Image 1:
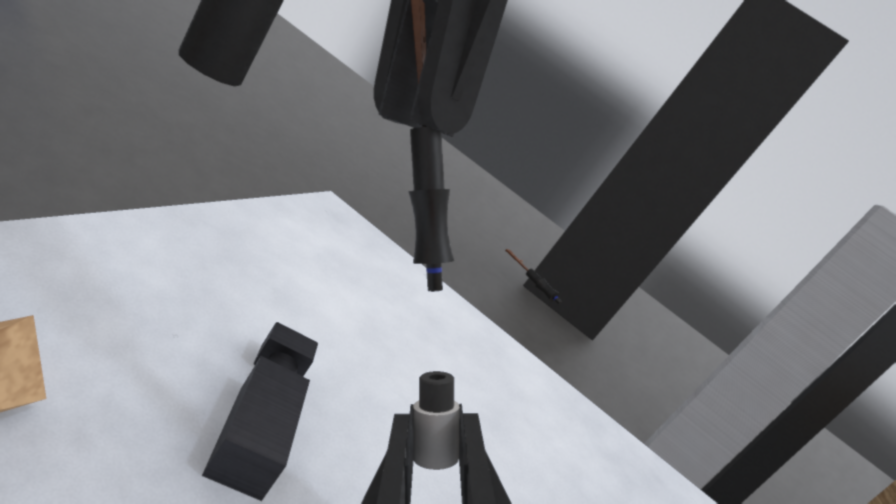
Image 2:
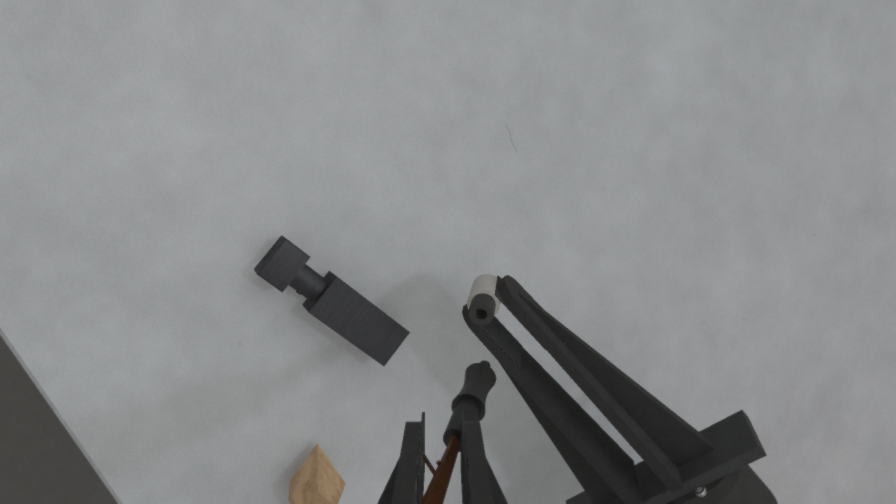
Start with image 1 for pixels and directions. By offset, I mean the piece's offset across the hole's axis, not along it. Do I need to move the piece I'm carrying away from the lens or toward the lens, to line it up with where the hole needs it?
I need to move it away from the lens.
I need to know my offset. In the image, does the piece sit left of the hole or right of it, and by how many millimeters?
Left of it, 0.7 mm
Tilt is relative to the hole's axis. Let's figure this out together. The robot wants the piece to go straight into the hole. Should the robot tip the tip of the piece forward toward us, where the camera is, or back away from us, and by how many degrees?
Back away from us, 4 degrees.
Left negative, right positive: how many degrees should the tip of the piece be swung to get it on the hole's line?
-4°
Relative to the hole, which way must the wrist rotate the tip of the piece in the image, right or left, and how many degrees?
Left, 4 degrees
